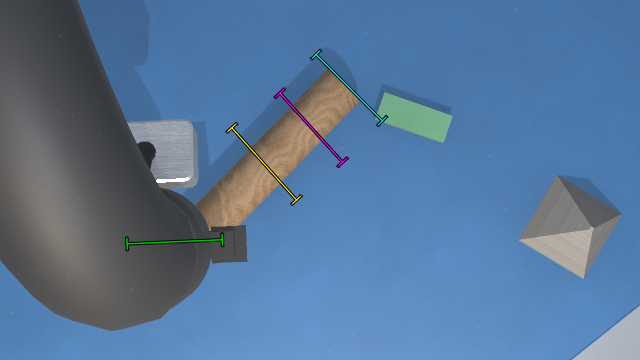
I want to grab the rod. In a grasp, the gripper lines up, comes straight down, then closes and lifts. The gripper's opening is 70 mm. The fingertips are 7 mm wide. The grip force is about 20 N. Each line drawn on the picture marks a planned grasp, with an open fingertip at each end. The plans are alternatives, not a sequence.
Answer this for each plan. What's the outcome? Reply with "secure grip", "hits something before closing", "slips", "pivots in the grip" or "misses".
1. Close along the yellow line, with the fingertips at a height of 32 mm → slips
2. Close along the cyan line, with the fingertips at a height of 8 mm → hits something before closing
